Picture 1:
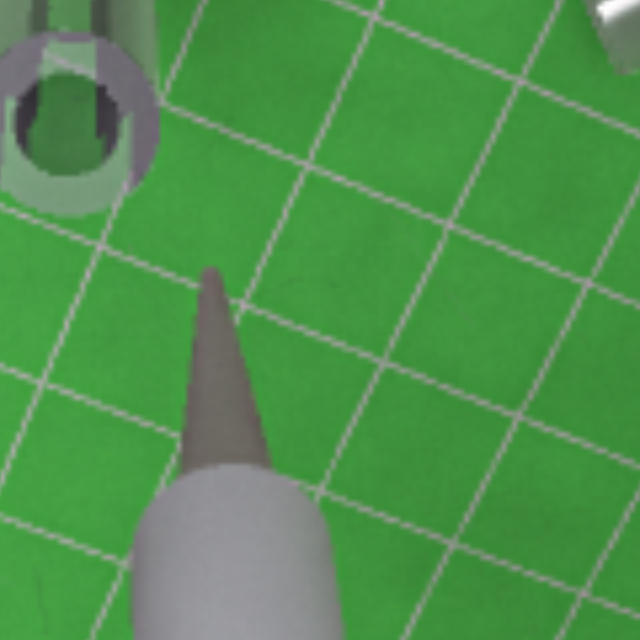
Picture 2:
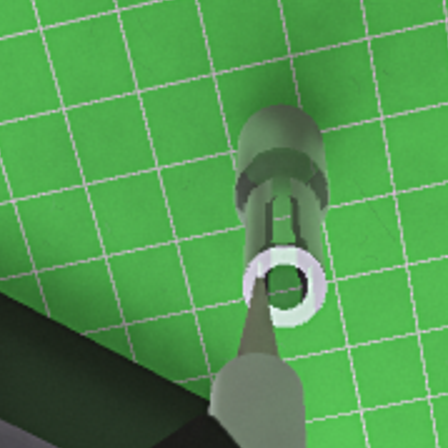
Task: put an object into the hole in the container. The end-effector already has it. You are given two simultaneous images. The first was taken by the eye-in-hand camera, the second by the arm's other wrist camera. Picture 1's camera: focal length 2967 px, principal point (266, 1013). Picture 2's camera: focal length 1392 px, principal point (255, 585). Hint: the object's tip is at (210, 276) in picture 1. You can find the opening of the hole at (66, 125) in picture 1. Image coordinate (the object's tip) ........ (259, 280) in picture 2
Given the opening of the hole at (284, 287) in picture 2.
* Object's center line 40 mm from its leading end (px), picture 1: (230, 538)
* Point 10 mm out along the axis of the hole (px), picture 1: (65, 171)
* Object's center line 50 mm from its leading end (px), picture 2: (256, 423)
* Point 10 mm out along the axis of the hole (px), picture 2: (285, 308)
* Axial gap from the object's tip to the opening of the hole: 2.45 cm
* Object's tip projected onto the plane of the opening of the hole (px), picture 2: (260, 231)
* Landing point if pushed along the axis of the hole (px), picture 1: (201, 154)

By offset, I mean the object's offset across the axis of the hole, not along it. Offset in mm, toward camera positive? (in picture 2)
9.4 mm

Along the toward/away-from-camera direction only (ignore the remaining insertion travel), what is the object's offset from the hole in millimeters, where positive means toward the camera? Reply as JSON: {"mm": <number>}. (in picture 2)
{"mm": 9.4}

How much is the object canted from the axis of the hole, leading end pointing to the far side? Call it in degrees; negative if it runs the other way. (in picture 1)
0.0
